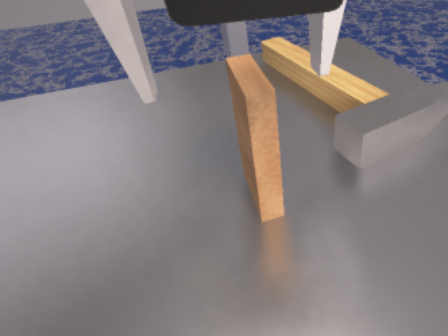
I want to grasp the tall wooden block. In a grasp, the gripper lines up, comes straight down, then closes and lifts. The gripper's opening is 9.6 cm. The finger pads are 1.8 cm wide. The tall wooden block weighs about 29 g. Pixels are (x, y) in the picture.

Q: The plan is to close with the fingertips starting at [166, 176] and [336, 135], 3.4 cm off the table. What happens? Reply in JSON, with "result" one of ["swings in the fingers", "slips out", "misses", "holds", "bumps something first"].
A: {"result": "holds"}
